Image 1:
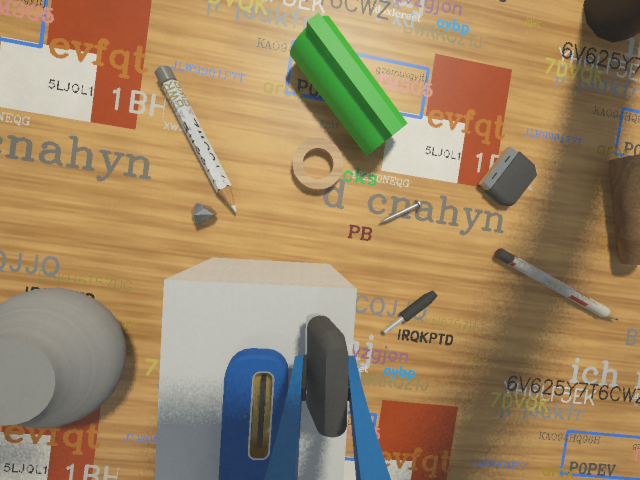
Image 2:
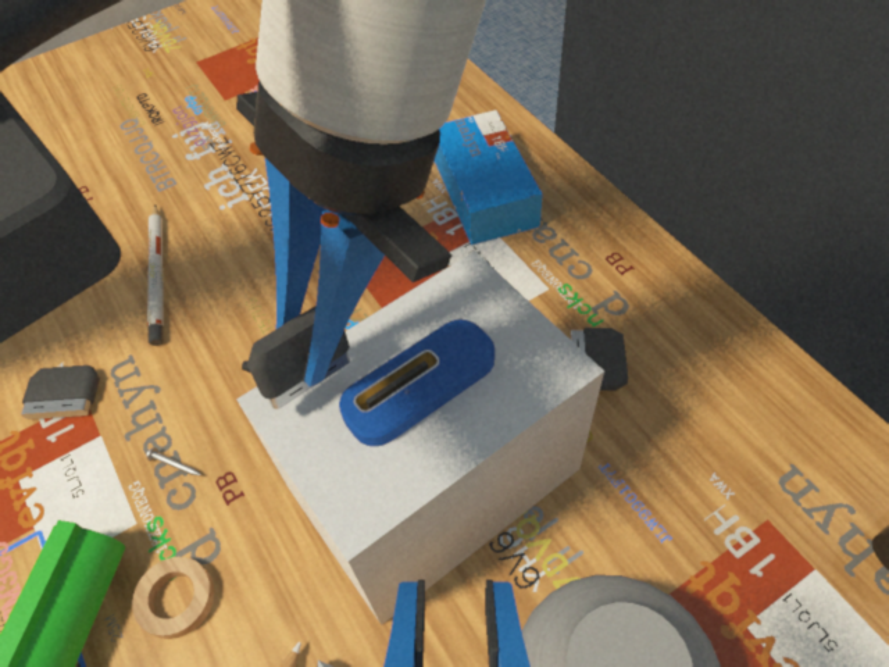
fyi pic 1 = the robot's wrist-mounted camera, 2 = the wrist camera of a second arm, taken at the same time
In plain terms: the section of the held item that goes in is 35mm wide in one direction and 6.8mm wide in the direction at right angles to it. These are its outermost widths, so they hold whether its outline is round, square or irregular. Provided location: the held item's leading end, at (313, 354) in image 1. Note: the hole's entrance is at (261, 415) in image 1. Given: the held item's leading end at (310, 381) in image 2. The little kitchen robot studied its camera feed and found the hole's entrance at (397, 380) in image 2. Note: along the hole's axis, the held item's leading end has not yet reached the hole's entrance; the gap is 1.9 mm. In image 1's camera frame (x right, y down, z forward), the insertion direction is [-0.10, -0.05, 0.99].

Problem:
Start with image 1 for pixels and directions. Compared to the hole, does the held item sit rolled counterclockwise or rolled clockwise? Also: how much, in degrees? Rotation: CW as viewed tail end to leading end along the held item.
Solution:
counterclockwise, 4°
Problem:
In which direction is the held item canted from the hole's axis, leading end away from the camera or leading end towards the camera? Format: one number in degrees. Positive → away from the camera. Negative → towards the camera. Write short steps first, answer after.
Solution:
Leading end at (313, 354)
20 mm back along its center line: (328, 380)
If it were straight, that would be at (318, 377)
The difference has a component of 4.2 px away from the camera
At about 2.82 px/mm, that's 4.2 / 2.82 = 1.5 mm
Its tail end leans asin(1.5 / 20) = 4° that way, so its leading end points towards the camera
=> -4
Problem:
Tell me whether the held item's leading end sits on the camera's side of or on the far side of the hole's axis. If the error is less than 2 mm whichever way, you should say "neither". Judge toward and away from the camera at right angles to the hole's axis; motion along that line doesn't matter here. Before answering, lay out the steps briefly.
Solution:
Image 1: leading end at (313, 354), hole at (261, 415)
Image 2: leading end at (310, 381), hole at (397, 380)
Let g be the gap along the axis, d the offset away from image 1's camera, and s the offset to the right in image 1
s ≈ 21.5 mm
In image 1 it looks -23.0 mm out along the axis: 0.5 g + 0.86 d - 0.12 s = -23.0
In image 2 it looks -32.4 mm across the axis (right is positive): 0.87 d - 0.49 s = -32.4
Solving: g = 2.4 mm, d = -25.1 mm
=> camera's side
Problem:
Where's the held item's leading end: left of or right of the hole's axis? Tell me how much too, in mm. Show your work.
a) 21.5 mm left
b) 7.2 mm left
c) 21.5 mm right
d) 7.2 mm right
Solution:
Leading end at (313, 354), hole at (261, 415)
Gap along the axis ≈ 1.9 mm
Pushed straight in, it lands at (313, 353)
Its miss has a component of 52.8 px right
Scale that way ≈ 2.46 px/mm
Offset = 52.8 / 2.46 = 21.5 mm
=> c
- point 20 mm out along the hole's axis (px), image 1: (256, 448)
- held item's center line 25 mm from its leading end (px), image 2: (293, 335)
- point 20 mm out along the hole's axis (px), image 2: (391, 352)
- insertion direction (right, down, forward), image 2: [0.05, 0.57, 0.82]
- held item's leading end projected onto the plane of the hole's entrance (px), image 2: (311, 383)
